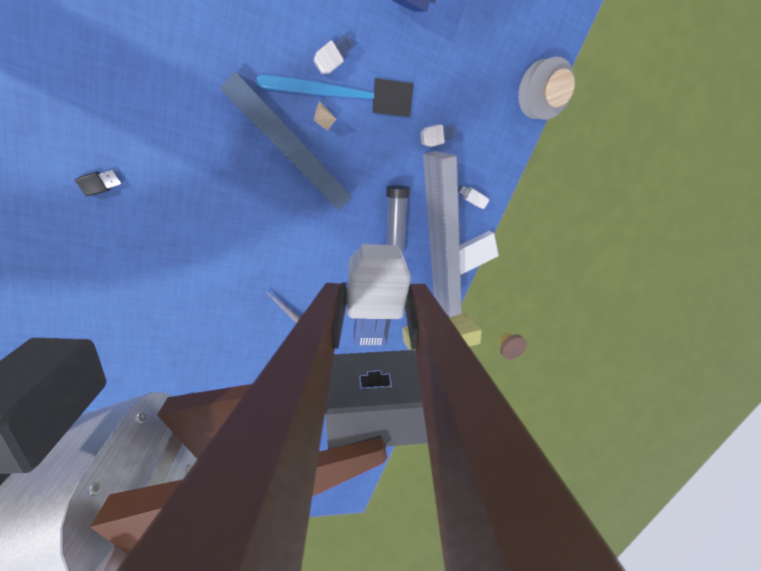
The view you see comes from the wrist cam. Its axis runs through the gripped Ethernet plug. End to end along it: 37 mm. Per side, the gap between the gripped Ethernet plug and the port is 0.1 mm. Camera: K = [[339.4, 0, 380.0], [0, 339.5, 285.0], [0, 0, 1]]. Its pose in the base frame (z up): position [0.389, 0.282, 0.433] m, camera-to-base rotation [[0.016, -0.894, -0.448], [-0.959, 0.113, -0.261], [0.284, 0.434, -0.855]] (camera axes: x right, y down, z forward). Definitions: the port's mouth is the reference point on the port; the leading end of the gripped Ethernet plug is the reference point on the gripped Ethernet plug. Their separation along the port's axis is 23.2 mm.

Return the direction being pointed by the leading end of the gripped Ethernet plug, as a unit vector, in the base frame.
[-0.99, 0.06, -0.16]
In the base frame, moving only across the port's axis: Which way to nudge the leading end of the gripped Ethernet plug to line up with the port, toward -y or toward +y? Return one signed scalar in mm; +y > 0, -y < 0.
-3.3
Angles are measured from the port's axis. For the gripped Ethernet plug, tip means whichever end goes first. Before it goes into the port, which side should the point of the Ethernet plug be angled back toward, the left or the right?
It should be angled back toward the right.
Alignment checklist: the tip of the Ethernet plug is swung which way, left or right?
left
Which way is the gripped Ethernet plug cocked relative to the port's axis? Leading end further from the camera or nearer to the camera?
further
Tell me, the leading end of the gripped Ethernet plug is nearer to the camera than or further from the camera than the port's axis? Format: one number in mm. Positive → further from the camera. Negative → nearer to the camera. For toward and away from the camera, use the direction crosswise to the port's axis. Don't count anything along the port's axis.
-3.5
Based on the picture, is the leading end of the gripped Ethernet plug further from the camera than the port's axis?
no
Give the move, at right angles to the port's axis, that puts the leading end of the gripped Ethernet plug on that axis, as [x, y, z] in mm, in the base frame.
[0.0, -3.3, -2.7]
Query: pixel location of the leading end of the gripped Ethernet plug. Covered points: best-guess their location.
x=369, y=339
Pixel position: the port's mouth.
x=375, y=380
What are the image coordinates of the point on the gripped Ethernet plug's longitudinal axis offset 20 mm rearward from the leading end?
x=375, y=295
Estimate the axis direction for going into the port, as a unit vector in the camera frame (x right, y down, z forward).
[-0.02, 0.89, 0.45]
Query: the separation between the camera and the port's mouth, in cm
14.3 cm
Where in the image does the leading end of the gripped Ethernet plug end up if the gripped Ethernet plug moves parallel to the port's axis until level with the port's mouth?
x=369, y=387
